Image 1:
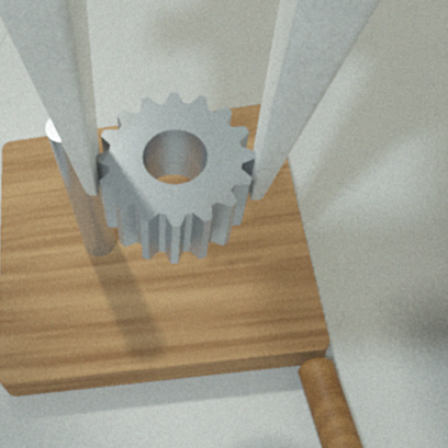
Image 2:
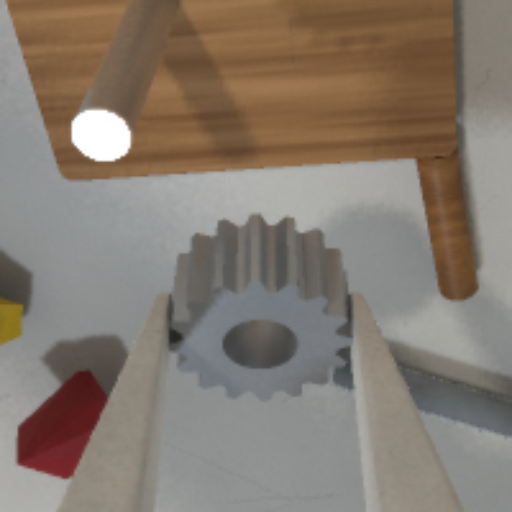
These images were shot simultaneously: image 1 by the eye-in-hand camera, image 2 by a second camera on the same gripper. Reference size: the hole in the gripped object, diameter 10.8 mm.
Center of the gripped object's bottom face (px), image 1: [173, 199]
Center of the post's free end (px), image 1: [66, 125]
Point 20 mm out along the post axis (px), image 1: [43, 48]
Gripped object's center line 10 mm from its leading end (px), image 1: [174, 168]
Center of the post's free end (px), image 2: [100, 135]
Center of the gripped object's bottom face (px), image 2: [260, 276]
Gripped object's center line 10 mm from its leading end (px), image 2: [260, 326]
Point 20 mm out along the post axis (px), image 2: [66, 220]
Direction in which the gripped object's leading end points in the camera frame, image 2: [0.00, -0.65, 0.76]
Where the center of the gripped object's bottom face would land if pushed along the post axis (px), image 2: [262, 262]
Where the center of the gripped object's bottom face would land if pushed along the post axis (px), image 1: [174, 210]

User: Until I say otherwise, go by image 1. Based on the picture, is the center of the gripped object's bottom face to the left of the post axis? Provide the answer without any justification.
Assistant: No

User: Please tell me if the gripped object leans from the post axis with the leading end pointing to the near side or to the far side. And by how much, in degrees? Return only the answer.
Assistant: 6° to the far side

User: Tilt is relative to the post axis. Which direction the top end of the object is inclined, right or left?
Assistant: It is inclined to the right.

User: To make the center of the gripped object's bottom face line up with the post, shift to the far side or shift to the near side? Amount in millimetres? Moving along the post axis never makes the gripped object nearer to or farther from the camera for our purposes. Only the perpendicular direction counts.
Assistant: 27 mm to the far side
